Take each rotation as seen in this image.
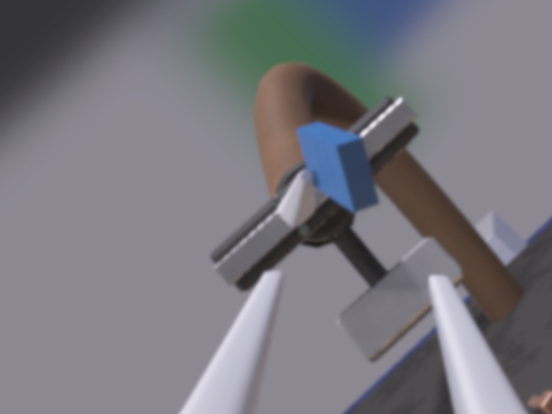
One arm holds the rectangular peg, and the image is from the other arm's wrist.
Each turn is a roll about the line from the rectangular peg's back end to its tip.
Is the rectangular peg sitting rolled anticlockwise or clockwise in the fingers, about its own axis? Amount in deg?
Clockwise, 23.9°

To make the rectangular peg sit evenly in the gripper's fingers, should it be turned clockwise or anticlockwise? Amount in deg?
Anticlockwise, 23.9°
